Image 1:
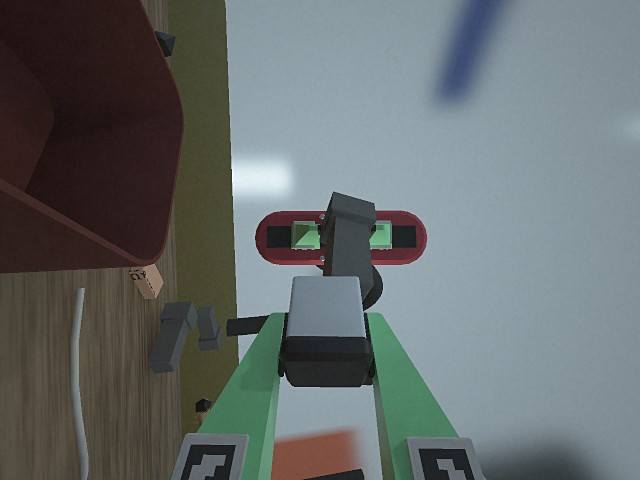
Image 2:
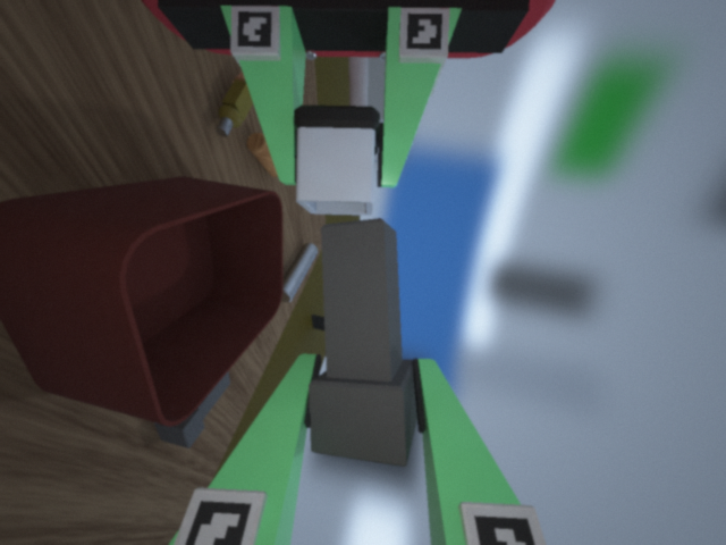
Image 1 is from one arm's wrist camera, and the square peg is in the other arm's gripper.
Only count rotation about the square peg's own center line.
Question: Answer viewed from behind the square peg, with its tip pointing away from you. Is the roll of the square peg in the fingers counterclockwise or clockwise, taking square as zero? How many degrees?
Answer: Counterclockwise, 16°

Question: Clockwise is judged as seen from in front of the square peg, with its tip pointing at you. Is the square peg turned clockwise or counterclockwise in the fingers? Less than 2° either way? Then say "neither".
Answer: Clockwise

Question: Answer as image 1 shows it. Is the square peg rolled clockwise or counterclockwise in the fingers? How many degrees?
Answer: Clockwise, 16°
